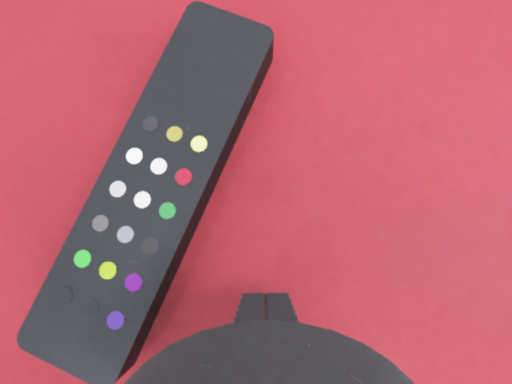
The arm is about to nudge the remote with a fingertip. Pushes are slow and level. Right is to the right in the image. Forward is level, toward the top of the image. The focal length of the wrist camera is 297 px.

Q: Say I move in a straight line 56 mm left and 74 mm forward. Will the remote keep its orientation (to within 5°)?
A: Yes.

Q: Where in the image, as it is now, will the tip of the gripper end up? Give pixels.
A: [143, 145]

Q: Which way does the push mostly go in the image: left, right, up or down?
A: up

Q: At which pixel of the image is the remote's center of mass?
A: [161, 178]
